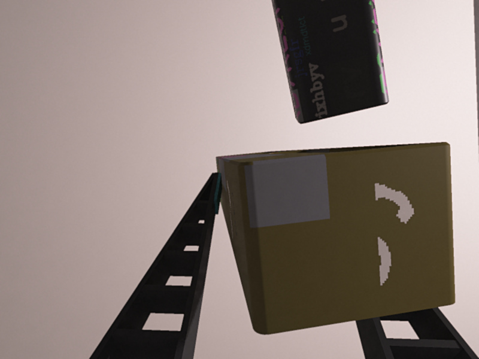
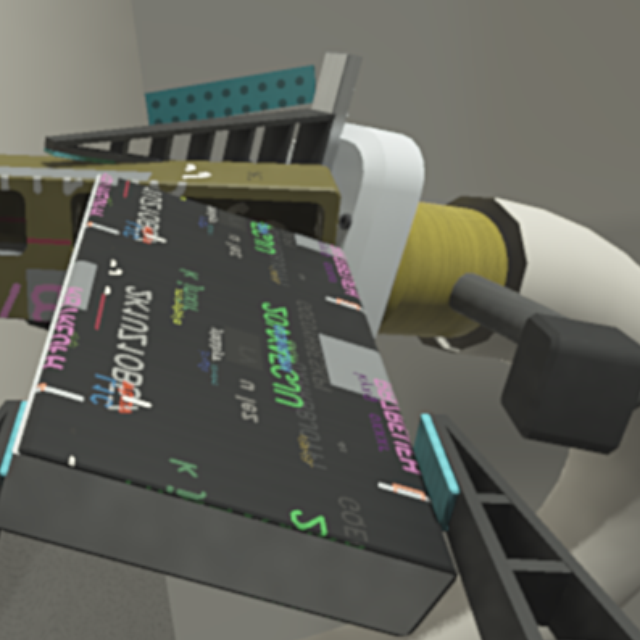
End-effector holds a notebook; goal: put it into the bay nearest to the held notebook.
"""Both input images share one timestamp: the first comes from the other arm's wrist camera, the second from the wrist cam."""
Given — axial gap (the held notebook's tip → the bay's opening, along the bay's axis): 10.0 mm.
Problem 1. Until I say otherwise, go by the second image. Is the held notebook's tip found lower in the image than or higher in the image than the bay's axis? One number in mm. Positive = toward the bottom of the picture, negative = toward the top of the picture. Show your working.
Tip at [214, 240], bay at [193, 231]
Gap along the axis ≈ 10.0 mm
Pushed straight in, it lands at [216, 229]
Its miss has a component of 2.2 px toward the top of the picture
Scale that way ≈ 3.79 px/mm
Offset = 2.2 / 3.79 = 0.6 mm
Answer: -0.6
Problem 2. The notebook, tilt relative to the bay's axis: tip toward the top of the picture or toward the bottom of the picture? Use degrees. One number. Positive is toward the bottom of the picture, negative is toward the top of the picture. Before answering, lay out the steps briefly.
Tip at [214, 240]
50 mm back along its center line: [218, 344]
If it were straight, that would be at [202, 309]
The difference has a component of 35.6 px toward the bottom of the picture
At about 4.8 px/mm, that's 35.6 / 4.8 = 7.4 mm
Its back end leans asin(7.4 / 50) = 9° that way, so its tip points toward the top of the picture
Answer: -9
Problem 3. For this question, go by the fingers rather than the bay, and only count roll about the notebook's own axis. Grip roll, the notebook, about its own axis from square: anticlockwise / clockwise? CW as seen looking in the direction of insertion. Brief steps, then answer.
Across its tip, its midline runs from [90, 200] to [333, 278]
Square in the fingers, that would run from [86, 237] to [345, 242]
So it's rolled about 18° clockwise
Answer: clockwise
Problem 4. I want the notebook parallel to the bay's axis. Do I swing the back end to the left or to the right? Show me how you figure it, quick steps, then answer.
Tip at [214, 240]
50 mm back along its center line: [218, 344]
If it were straight, that would be at [202, 309]
The difference has a component of 16.9 px to the right
At about 5.15 px/mm, that's 16.9 / 5.15 = 3.3 mm
Its back end leans asin(3.3 / 50) = 4° that way, so its tip points to the left
Answer: left
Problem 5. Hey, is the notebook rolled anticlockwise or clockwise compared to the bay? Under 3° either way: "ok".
clockwise
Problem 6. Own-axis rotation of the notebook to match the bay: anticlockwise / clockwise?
anticlockwise
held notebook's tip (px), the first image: [325, 113]
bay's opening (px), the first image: [317, 150]
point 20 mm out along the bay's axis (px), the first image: [312, 82]
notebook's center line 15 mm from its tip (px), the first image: [314, 58]
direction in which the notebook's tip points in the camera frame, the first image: [0.23, 0.96, 0.17]
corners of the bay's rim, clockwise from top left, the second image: [69, 191], [326, 202], [318, 270], [70, 257]
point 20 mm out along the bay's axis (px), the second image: [188, 252]
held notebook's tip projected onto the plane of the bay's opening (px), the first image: [327, 149]
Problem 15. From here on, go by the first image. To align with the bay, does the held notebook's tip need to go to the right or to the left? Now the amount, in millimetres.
left, 2.7 mm
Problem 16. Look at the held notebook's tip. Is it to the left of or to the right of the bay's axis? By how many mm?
right, 2.7 mm
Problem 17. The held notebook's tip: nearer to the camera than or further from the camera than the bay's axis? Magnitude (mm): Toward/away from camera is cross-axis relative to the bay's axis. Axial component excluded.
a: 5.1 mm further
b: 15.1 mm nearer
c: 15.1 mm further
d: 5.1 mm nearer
d
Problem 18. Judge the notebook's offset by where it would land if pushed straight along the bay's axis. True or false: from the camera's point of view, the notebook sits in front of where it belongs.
True
